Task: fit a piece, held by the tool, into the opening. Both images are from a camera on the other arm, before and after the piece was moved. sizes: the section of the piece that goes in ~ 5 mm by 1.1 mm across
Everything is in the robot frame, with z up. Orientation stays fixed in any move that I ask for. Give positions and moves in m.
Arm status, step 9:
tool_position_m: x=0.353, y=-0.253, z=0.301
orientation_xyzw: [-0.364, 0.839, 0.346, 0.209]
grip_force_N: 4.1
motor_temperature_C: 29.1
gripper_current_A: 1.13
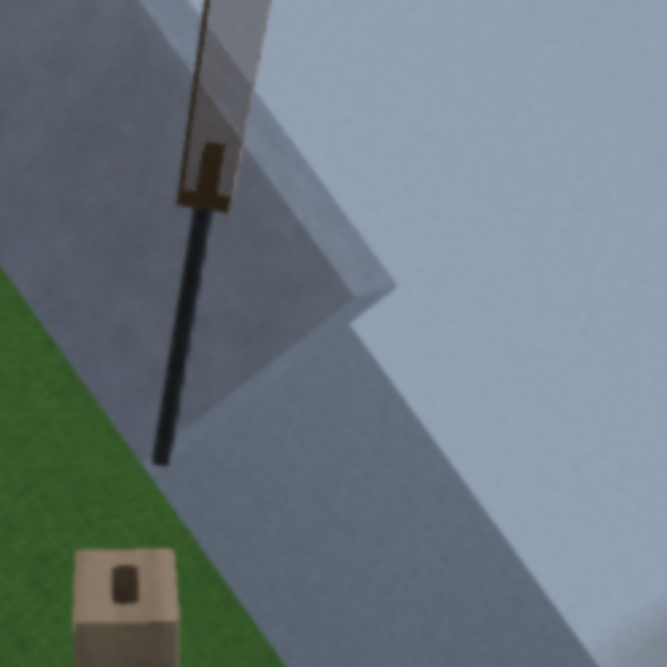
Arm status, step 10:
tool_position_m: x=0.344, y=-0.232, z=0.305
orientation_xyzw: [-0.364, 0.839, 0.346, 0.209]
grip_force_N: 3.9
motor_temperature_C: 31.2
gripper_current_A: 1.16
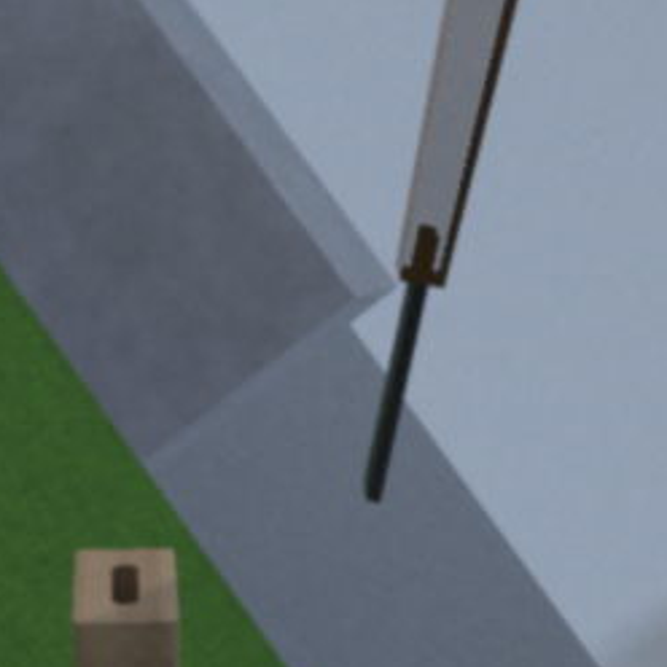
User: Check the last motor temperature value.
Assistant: 31.2 C
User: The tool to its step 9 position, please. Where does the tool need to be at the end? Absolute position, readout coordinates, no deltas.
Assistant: x=0.353, y=-0.253, z=0.301
